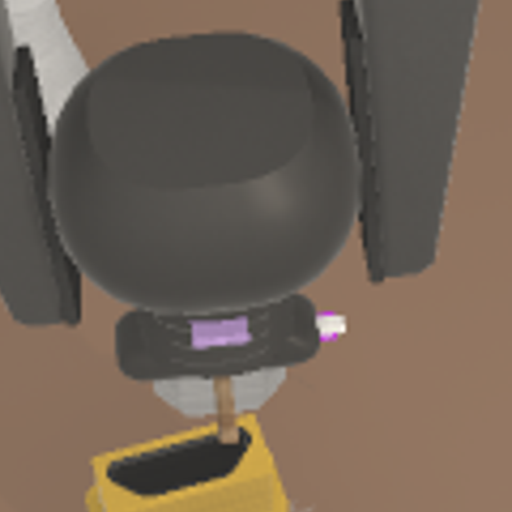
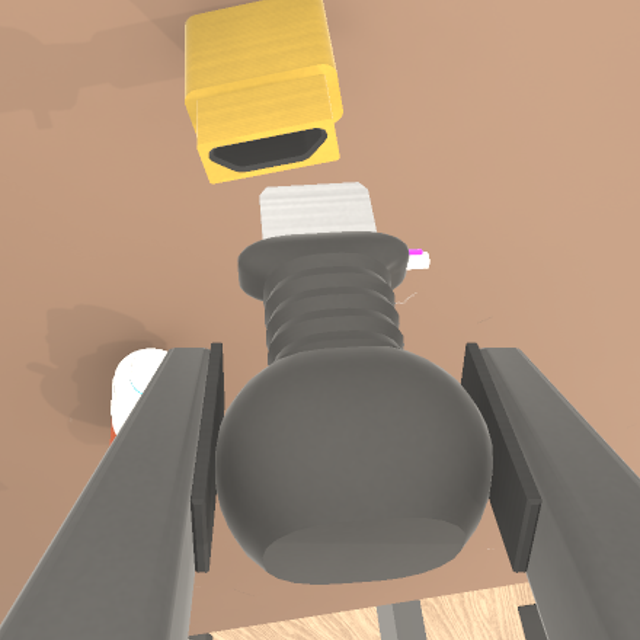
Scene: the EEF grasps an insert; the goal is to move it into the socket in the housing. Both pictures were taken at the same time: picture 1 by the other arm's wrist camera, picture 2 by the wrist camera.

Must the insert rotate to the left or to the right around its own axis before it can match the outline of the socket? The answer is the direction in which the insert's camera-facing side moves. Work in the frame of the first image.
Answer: Right
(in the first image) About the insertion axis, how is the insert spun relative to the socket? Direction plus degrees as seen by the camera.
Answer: CW 10°
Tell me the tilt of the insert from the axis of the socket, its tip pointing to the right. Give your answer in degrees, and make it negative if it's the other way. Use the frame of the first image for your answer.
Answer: 0
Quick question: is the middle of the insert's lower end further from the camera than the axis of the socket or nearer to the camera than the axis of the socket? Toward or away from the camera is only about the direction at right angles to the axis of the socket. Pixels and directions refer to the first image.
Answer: Further
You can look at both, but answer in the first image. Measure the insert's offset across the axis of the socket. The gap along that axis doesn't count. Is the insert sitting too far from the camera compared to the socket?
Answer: Yes
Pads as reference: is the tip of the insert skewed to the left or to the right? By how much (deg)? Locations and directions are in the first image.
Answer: Left, 4°
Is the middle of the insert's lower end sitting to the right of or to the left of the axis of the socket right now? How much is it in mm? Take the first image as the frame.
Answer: Right, 5.9 mm
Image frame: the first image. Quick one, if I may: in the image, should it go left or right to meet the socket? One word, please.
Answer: left
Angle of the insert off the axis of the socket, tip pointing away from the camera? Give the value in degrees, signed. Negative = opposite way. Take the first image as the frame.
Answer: -1
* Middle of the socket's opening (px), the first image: [182, 465]
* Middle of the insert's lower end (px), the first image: [222, 402]
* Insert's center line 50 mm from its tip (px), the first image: [202, 147]
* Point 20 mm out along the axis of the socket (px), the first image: [173, 390]
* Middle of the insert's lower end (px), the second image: [312, 191]
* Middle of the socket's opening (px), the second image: [269, 152]
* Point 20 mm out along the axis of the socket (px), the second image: [278, 244]
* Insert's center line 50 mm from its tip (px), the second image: [356, 502]
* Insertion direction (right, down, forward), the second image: [-0.07, -0.78, 0.63]
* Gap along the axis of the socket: 11.7 mm
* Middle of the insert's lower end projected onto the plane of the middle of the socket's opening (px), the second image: [305, 140]
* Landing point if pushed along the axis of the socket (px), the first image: [225, 445]
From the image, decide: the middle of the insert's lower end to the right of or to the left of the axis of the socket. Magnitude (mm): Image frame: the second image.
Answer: Right, 6.1 mm
